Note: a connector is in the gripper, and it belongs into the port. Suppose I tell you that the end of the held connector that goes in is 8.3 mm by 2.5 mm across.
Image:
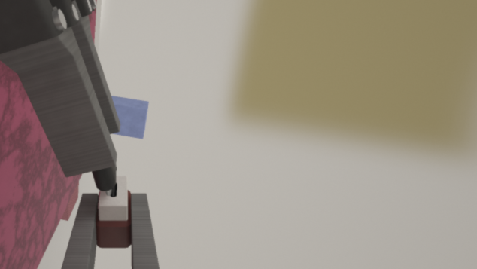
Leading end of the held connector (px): (109,187)
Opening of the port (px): (113,189)
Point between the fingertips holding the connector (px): (96,147)
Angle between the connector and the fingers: 16°
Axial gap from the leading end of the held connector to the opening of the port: 1 mm
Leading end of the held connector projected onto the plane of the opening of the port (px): (109,189)
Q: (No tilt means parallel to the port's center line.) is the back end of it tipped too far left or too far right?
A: left
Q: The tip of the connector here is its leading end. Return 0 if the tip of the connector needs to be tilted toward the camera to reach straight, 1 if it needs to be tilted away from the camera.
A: 0
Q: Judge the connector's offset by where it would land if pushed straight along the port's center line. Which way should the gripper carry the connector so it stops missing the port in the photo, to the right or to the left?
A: It should carry it to the right.
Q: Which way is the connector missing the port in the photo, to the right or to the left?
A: It's missing it to the left.
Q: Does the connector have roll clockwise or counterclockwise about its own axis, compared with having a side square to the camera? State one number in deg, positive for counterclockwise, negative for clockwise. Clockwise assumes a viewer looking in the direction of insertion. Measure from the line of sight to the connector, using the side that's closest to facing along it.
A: -14
